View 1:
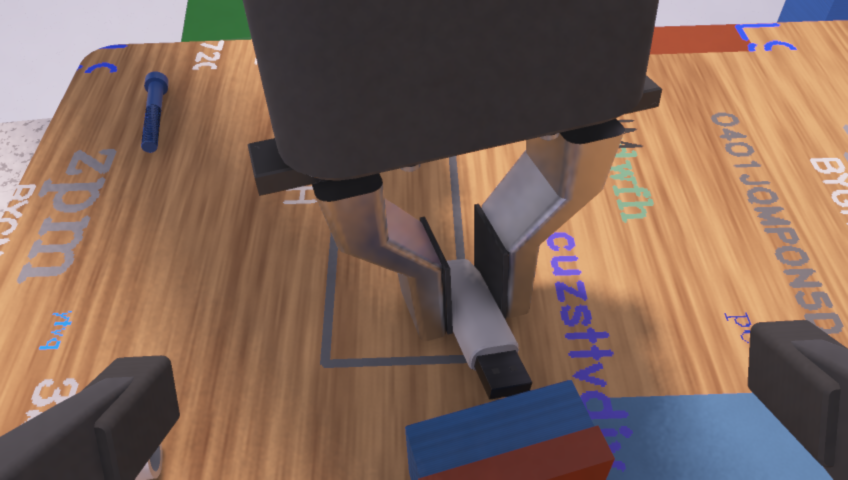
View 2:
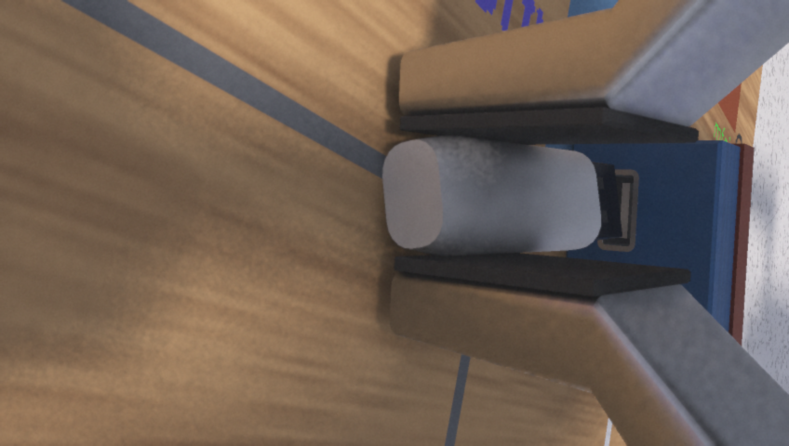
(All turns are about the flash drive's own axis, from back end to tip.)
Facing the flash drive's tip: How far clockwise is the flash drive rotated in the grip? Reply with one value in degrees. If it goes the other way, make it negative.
+10

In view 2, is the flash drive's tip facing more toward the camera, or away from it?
away

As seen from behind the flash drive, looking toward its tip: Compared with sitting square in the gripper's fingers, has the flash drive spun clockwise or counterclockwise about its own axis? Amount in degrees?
counterclockwise, 10°
